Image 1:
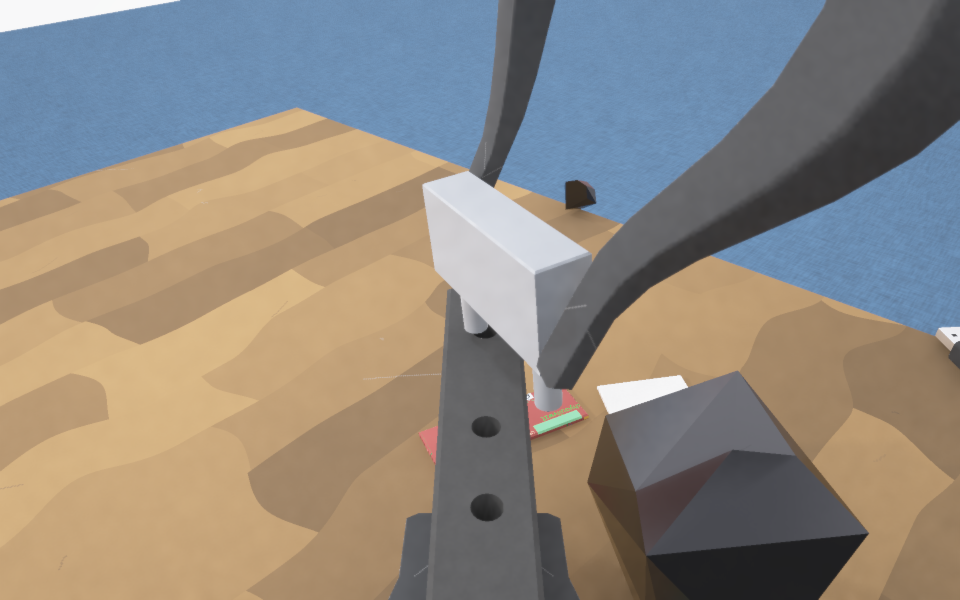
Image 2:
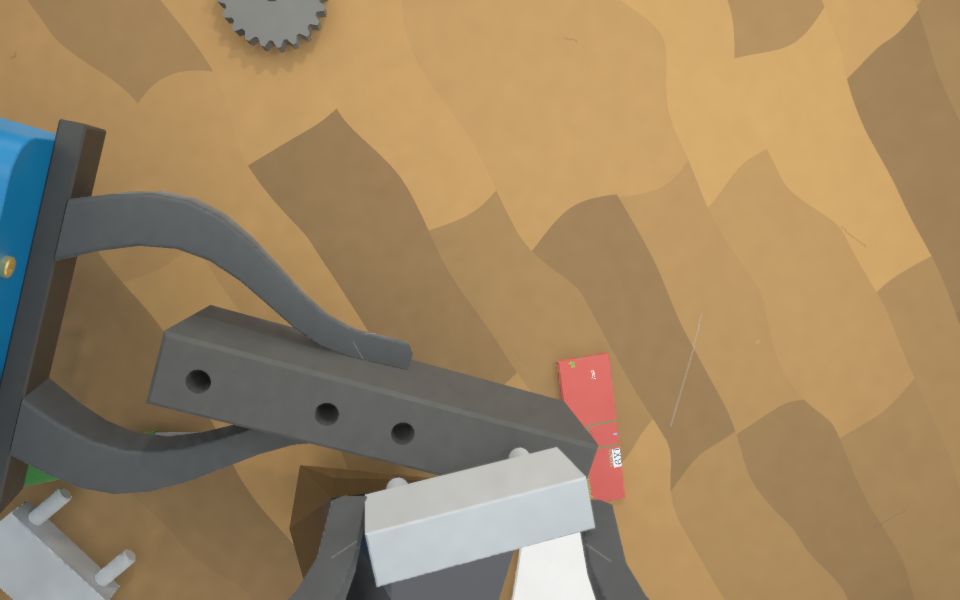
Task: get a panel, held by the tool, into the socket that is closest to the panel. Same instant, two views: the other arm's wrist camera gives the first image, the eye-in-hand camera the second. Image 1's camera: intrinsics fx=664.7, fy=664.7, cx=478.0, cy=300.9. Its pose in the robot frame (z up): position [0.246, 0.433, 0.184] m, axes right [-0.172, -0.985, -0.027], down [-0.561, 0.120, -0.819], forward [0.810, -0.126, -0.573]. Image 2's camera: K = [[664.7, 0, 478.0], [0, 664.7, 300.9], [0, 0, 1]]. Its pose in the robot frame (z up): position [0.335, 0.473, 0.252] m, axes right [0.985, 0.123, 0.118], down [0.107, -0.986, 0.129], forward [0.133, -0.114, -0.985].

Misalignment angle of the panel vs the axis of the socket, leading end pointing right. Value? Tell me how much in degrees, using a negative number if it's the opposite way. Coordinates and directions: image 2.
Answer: -4
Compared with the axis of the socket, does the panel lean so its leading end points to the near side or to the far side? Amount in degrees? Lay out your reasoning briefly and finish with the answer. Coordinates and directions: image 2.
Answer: If it were straight, the panel would be seen about 24° from end-on
It's seen about 20° from end-on
Its back end leans 24 - 20 = 4° to the near side, so its leading end points to the far side
=> 4° to the far side
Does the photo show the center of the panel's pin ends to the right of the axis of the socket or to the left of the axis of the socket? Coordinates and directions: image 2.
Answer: Left
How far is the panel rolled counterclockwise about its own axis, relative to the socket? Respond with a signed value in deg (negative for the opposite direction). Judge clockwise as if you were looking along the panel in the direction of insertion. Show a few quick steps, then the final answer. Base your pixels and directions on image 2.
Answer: Across its leading end, its midline runs from [386, 490] to [528, 455]
Matched to the socket, that would run from [388, 455] to [526, 488]
So it's rolled about 28° counterclockwise
=> 28
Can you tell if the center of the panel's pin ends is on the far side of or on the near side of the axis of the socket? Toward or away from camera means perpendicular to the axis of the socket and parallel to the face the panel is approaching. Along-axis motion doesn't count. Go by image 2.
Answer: Far side
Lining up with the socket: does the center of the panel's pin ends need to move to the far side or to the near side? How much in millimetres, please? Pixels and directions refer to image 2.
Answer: 5.0 mm to the near side
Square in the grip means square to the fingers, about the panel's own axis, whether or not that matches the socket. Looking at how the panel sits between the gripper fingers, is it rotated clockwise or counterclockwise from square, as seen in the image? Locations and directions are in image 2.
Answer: Counterclockwise
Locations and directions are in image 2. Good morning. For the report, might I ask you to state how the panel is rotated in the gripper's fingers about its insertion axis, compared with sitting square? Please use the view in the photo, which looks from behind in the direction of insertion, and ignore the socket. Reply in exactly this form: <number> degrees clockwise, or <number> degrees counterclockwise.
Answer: 12 degrees counterclockwise
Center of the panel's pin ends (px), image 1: [509, 363]
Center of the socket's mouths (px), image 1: [485, 374]
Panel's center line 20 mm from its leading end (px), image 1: [503, 288]
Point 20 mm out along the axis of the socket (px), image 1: [486, 302]
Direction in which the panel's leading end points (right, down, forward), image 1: [0.09, 0.83, 0.54]
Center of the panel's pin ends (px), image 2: [458, 472]
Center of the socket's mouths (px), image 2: [462, 448]
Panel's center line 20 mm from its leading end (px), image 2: [470, 500]
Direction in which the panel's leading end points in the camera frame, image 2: [-0.17, -0.07, 0.98]
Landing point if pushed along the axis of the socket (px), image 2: [457, 467]
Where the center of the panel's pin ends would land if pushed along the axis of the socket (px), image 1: [509, 373]
